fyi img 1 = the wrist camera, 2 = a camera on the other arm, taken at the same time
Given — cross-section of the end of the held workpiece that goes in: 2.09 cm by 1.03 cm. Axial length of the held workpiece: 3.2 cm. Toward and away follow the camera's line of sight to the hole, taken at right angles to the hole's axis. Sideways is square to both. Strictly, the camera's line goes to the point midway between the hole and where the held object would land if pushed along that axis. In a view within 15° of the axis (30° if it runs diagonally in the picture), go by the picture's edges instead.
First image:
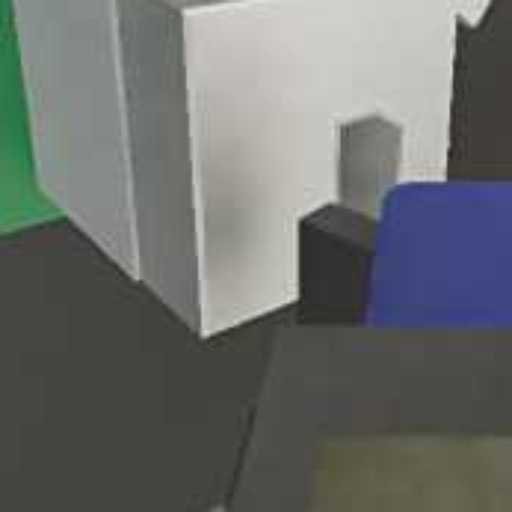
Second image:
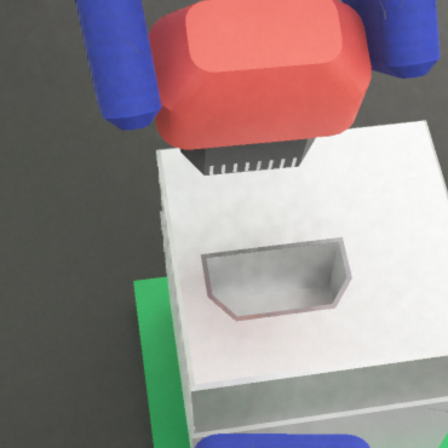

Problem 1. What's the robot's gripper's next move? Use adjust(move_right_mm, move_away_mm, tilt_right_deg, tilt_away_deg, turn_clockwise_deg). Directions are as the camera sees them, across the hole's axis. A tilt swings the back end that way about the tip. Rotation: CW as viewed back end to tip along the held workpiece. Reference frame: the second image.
adjust(6.4, -16.7, -3, 14, -1)
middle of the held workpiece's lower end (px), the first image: [322, 274]
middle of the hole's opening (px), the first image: [368, 183]
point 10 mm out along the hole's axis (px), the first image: [411, 209]
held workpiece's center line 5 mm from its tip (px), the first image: [352, 287]
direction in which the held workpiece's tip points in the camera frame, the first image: [-0.84, -0.29, 0.46]
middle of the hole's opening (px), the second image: [279, 279]
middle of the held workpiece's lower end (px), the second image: [247, 140]
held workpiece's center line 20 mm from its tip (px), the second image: [257, 79]
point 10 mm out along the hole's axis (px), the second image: [282, 246]
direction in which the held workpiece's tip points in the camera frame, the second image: [-0.09, 0.20, 0.97]
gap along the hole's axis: 13 mm
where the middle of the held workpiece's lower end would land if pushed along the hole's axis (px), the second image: [245, 189]
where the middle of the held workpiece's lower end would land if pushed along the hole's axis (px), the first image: [268, 233]
